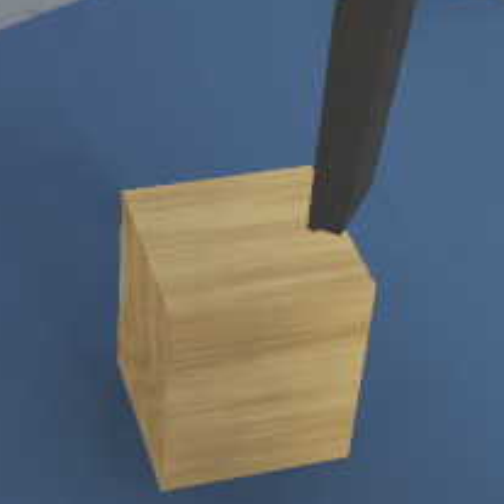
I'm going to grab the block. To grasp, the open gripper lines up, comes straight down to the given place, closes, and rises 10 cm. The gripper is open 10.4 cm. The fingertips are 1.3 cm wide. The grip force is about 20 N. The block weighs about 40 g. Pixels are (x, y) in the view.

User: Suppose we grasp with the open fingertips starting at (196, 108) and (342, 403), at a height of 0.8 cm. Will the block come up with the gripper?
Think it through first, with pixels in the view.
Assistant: Way in: a finger hits the block at (362, 265).
Answer: No
